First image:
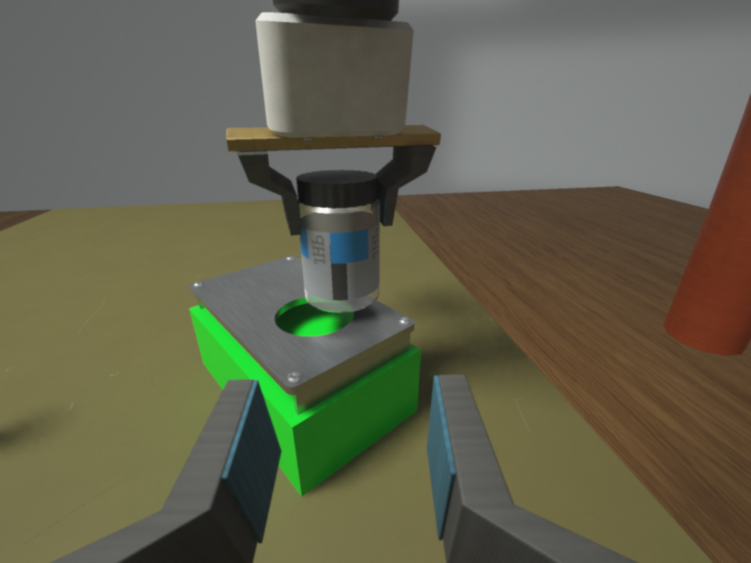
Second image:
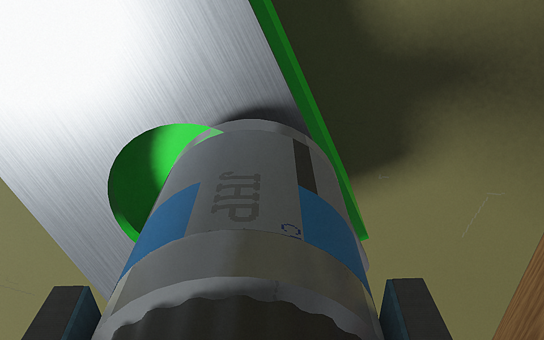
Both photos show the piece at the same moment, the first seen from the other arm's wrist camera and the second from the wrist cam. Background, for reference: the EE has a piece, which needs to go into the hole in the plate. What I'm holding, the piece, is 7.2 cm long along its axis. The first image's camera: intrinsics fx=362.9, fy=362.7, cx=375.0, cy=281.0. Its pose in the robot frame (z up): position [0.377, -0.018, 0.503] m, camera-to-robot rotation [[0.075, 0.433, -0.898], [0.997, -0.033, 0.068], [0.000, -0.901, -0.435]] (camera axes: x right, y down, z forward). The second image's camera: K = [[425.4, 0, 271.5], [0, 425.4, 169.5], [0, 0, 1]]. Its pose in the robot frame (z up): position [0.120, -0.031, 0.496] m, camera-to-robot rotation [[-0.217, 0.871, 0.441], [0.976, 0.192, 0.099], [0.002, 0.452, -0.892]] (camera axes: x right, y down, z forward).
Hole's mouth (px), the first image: (314, 313)
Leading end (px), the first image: (342, 295)
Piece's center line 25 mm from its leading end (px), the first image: (341, 258)
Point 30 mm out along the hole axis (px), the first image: (311, 268)
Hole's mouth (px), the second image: (190, 200)
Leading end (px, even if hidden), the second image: (253, 196)
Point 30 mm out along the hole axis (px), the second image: (168, 268)
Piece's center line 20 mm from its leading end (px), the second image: (250, 241)
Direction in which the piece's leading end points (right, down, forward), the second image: [0.00, -0.45, 0.89]
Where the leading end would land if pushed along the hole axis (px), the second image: (254, 183)
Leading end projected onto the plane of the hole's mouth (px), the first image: (343, 305)
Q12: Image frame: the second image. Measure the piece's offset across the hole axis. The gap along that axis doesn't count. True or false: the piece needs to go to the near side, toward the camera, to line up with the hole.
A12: False
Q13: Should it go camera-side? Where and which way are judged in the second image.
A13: No.
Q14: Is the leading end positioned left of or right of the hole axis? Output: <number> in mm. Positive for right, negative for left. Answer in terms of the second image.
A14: 16.8
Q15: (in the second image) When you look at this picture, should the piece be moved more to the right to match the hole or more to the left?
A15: left
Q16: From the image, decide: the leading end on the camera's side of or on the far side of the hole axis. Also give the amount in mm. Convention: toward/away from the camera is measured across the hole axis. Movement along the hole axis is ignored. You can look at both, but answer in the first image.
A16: 8.1 mm to the far side
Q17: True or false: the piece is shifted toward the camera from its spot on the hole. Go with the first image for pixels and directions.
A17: False
